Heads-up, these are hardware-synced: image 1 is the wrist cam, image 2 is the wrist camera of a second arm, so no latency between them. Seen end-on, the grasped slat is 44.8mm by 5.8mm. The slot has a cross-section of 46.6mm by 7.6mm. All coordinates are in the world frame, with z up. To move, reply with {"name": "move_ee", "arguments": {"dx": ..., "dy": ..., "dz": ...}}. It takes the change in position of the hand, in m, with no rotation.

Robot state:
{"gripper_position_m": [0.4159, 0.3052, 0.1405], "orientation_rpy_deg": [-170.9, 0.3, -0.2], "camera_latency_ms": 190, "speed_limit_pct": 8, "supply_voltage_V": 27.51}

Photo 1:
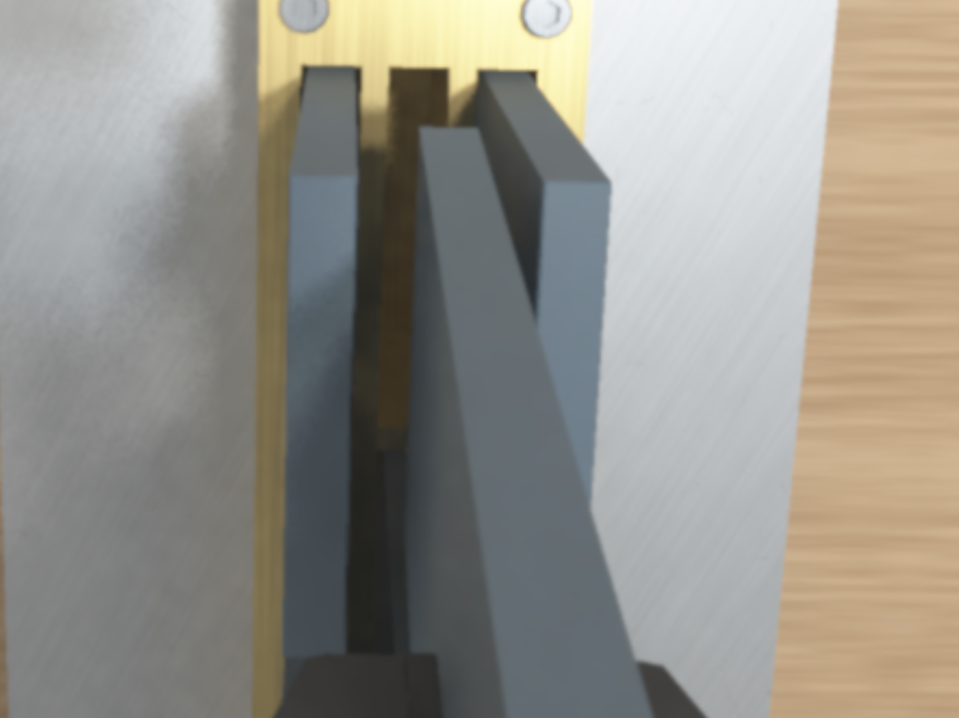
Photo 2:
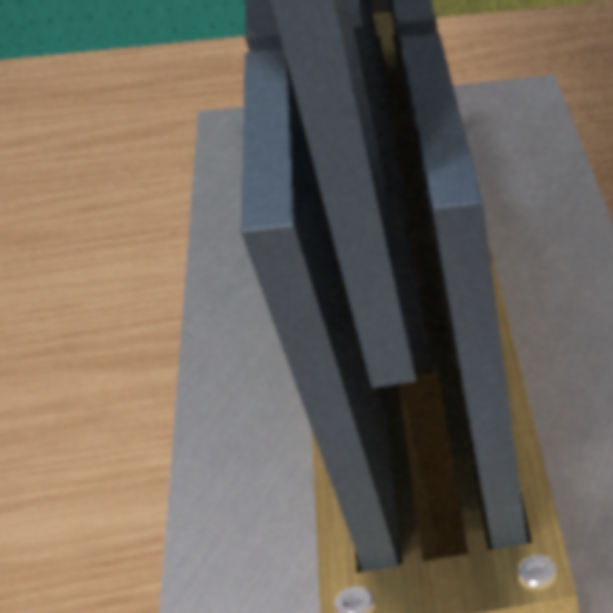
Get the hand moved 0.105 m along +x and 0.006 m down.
{"name": "move_ee", "arguments": {"dx": 0.1050, "dy": 0.0000, "dz": -0.0060}}
